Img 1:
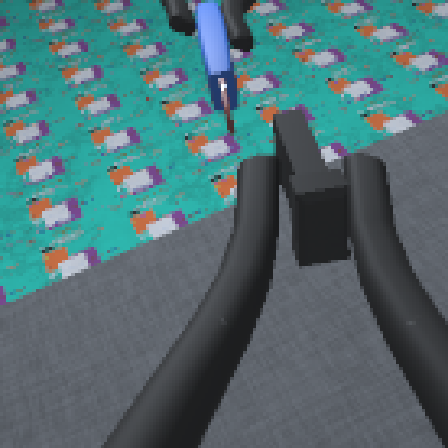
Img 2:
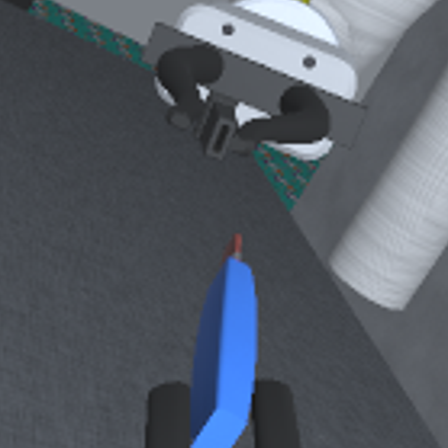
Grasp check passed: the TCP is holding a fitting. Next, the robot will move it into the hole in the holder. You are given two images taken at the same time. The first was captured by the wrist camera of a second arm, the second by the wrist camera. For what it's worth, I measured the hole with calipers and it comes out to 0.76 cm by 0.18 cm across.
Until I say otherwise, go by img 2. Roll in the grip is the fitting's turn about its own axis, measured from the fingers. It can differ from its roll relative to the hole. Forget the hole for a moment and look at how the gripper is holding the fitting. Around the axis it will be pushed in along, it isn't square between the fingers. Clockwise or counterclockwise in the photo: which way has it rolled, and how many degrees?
clockwise, 30.5 degrees
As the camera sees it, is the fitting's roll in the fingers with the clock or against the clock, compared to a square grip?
with the clock
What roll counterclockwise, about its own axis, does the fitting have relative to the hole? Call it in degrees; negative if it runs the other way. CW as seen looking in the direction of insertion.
-6.1
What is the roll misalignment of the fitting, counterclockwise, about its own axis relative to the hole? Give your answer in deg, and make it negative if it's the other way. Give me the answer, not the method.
-6.1
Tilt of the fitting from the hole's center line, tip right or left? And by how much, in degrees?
Right, 8.2°
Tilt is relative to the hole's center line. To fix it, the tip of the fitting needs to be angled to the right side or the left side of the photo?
It needs to be angled to the left side.
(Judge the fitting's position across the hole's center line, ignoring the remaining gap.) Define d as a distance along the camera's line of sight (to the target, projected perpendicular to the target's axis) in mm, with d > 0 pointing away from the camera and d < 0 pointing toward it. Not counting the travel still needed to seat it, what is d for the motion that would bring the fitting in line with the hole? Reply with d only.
-16.8
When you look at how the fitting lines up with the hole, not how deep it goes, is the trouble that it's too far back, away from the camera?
Yes
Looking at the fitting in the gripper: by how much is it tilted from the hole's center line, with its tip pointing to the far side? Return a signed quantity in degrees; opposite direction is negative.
-4.3
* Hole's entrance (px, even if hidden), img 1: (288, 136)
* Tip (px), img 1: (230, 126)
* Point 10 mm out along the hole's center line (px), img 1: (276, 106)
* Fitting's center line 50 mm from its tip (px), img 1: (214, 42)
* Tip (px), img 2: (231, 240)
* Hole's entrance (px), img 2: (221, 139)
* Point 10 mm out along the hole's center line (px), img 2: (224, 149)
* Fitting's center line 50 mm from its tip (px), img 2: (223, 366)
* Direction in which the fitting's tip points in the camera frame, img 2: [0.12, -0.29, 0.95]
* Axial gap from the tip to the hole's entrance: 28.4 mm
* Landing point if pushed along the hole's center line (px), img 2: (222, 201)
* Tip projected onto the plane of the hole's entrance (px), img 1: (256, 213)
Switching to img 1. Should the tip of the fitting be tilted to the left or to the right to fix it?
The tip should be tilted to the right.
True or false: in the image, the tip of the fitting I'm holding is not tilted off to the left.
False
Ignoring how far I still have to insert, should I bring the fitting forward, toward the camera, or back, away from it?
I should bring it forward.
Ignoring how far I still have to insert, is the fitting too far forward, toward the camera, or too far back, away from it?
It's too far back.
